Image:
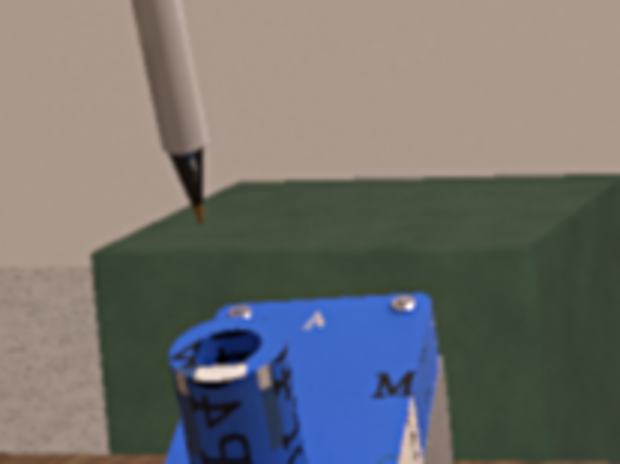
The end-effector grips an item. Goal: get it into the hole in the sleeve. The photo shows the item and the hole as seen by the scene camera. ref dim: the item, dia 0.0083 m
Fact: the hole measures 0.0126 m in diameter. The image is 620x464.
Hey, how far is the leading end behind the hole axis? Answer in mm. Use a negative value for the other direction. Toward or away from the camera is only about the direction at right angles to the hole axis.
+5.0
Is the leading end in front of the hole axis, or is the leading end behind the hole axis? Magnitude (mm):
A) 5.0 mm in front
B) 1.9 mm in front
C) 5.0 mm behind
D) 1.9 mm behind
C
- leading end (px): (201, 222)
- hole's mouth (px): (227, 347)
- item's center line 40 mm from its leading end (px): (160, 23)
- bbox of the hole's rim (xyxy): [193, 328, 262, 366]
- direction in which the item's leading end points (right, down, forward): [0.13, 0.93, 0.35]
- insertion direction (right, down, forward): [0.10, 0.93, 0.36]
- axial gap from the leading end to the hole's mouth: 23.5 mm
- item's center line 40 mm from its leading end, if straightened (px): (165, 23)
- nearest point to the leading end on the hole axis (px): (208, 234)
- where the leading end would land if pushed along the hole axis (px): (220, 334)
